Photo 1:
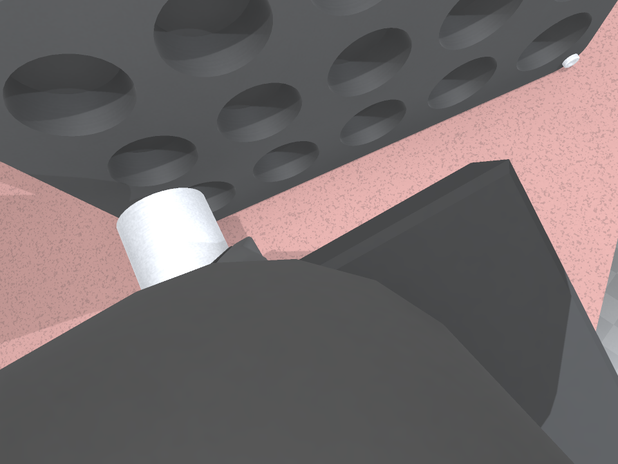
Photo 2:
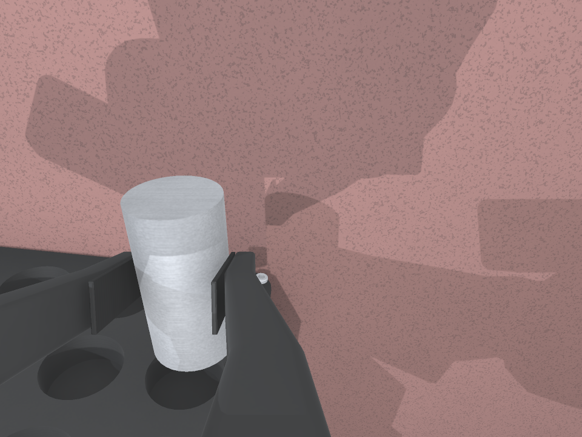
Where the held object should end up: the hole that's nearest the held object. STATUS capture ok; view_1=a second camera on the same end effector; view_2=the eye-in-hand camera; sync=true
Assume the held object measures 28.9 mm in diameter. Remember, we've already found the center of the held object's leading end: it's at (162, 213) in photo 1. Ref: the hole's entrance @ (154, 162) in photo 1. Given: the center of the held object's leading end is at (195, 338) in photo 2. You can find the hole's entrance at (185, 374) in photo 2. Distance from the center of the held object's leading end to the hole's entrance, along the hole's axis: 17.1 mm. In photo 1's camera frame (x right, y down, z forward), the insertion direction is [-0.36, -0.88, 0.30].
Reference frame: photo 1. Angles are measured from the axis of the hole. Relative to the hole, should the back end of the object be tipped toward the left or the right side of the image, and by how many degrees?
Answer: Toward the left side, 6 degrees
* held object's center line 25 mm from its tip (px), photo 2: (186, 283)
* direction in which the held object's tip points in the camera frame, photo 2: [-0.01, 0.87, 0.49]
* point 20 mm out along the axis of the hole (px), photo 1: (171, 215)
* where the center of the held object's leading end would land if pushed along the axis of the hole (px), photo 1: (149, 169)
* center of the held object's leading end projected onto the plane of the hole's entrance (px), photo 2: (195, 369)
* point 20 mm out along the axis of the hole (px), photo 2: (184, 337)
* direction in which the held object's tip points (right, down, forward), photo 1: [-0.46, -0.84, 0.28]
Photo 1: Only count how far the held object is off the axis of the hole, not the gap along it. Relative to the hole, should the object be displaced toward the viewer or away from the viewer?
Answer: Toward the viewer
